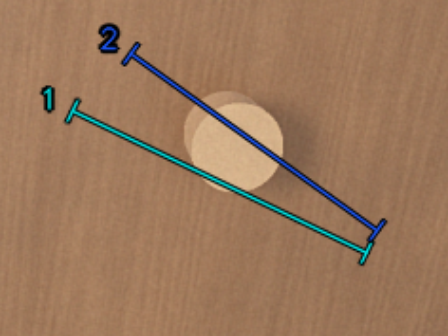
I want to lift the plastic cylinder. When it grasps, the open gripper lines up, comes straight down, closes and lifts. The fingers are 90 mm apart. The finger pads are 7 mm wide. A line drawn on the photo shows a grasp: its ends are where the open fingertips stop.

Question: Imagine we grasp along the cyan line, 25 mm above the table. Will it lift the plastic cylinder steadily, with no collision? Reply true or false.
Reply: false
